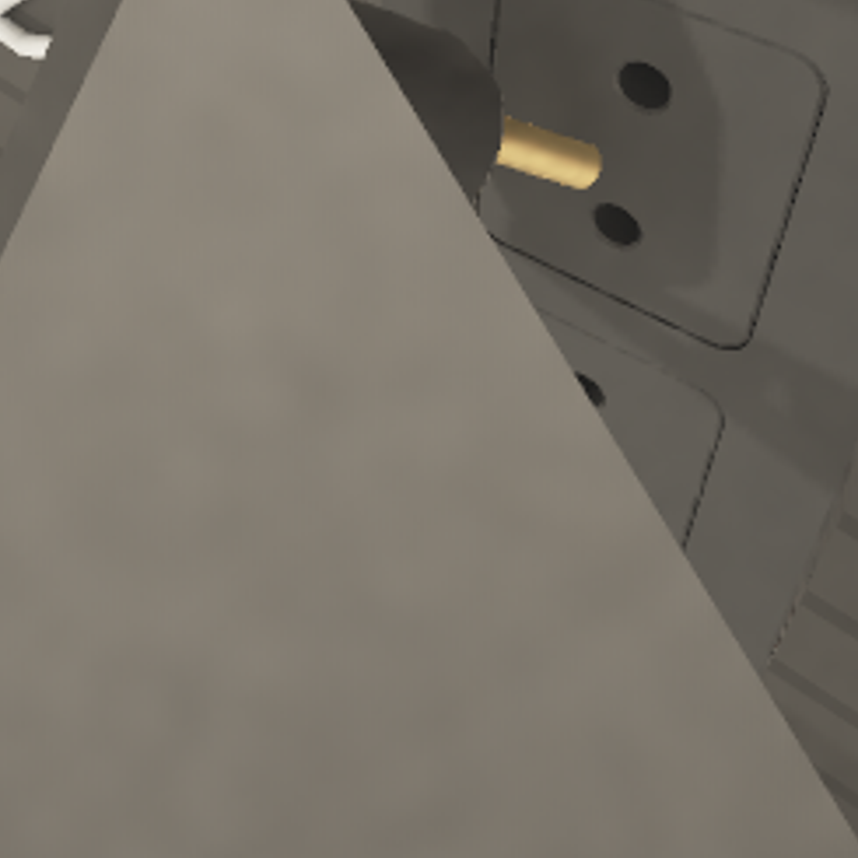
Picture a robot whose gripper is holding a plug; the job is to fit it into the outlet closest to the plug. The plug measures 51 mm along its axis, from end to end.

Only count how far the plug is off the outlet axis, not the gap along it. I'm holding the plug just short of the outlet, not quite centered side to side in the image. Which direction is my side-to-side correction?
Rightward.
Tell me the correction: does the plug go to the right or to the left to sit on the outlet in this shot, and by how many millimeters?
To the right, 1.3 millimeters
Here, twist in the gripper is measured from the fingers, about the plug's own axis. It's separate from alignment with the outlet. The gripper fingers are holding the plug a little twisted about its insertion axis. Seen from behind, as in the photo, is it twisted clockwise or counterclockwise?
Counterclockwise
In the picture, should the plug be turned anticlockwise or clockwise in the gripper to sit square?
clockwise
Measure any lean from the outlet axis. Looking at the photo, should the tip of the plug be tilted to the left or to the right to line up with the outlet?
To the left.
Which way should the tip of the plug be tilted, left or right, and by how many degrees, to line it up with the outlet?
Left, 49 degrees
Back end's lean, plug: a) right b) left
b
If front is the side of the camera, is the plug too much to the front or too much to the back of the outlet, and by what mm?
Too much to the back, 7.5 mm.
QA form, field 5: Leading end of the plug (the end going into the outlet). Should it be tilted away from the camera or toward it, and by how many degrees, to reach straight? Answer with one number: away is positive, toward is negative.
-24°
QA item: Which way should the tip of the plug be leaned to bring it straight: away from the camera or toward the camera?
The tip should be leaned 24° toward the camera.
